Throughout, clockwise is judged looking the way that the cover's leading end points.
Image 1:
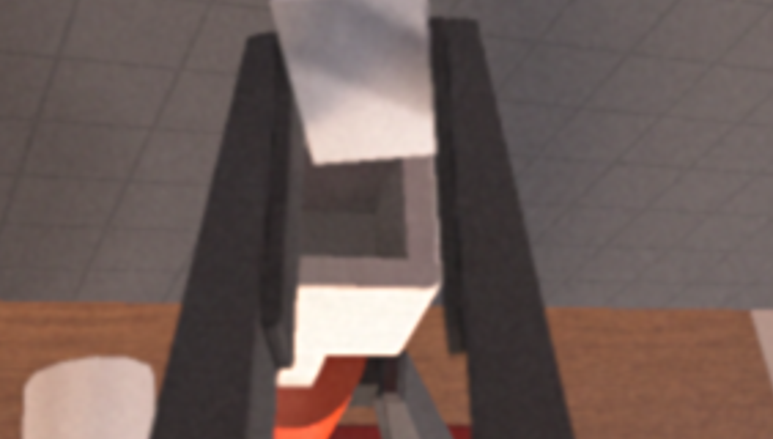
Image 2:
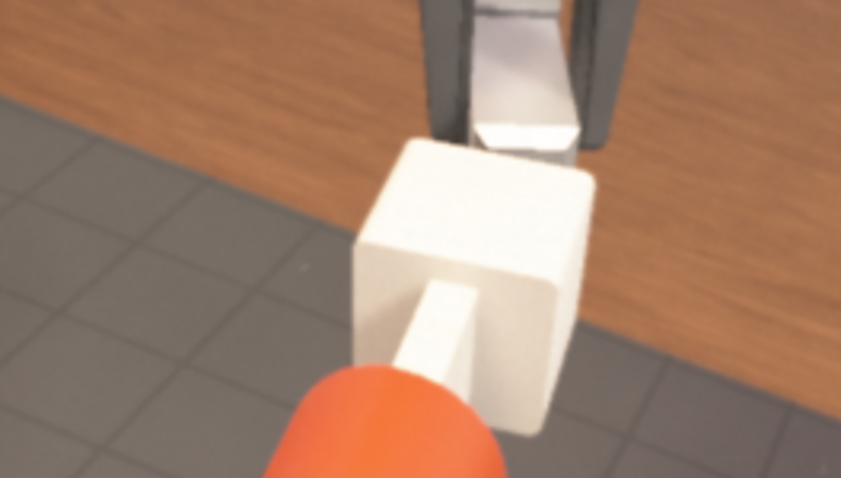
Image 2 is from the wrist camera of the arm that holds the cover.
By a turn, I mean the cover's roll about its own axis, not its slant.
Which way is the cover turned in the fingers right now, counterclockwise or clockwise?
Clockwise
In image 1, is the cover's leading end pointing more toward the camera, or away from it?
Toward
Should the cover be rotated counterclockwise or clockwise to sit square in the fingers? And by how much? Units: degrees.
6° counterclockwise
